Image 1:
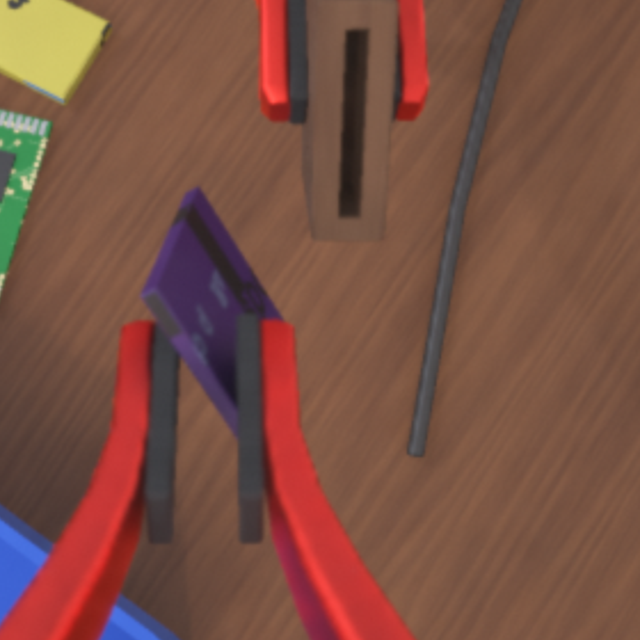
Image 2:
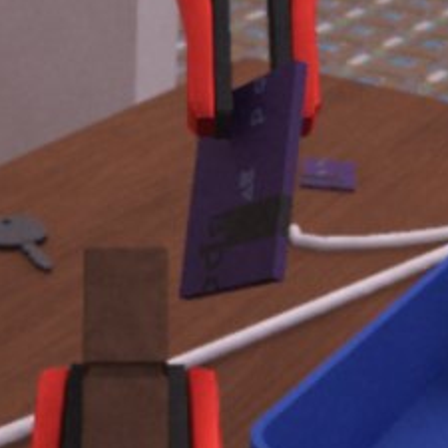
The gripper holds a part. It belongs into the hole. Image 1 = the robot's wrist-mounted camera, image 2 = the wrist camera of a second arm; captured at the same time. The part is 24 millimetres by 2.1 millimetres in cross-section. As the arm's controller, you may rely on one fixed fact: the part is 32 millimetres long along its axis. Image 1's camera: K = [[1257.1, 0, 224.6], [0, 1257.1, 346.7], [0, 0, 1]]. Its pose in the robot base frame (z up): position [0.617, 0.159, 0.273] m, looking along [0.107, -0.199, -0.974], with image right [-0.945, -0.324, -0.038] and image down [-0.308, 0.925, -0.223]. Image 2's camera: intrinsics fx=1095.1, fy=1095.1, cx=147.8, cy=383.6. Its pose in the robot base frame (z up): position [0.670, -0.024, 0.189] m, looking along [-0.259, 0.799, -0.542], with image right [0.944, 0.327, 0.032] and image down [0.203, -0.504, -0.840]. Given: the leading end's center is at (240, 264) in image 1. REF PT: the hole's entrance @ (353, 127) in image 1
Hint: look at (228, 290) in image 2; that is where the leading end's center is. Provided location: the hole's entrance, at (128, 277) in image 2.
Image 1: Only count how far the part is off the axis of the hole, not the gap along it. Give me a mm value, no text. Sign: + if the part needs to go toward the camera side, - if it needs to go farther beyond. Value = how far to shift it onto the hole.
15.7
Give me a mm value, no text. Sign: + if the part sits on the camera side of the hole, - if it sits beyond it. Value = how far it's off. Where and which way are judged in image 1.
-15.7
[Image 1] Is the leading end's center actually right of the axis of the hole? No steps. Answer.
No
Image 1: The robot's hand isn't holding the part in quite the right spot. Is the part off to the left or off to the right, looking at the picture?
It's off to the left.
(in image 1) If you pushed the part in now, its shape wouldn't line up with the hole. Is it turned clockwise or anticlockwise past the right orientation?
It's turned anticlockwise past it.
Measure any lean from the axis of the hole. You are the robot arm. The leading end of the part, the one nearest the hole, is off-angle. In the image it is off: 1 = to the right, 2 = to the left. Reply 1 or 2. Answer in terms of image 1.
1
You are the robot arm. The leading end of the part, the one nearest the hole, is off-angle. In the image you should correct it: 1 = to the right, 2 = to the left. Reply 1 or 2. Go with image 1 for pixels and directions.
2
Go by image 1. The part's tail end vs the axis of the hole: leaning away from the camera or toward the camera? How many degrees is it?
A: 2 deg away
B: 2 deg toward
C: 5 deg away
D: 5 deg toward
B
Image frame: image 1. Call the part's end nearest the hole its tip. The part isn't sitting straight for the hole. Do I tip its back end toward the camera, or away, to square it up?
Away
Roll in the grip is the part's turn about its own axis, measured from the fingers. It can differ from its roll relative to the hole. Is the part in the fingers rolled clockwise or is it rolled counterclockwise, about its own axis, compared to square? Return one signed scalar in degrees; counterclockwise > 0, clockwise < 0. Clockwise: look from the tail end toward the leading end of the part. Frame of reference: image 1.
31
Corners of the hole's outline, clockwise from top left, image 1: (345, 29), (369, 29), (360, 218), (337, 218)
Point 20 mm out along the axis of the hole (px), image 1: (368, 183)
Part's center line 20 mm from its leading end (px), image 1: (220, 331)
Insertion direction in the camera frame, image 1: [0.00, -0.47, 0.88]
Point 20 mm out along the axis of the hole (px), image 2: (128, 131)
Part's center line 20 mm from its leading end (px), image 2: (243, 160)
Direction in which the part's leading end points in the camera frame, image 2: [-0.12, 0.98, -0.13]
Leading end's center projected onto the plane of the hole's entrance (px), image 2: (228, 307)
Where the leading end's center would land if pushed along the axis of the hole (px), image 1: (240, 256)
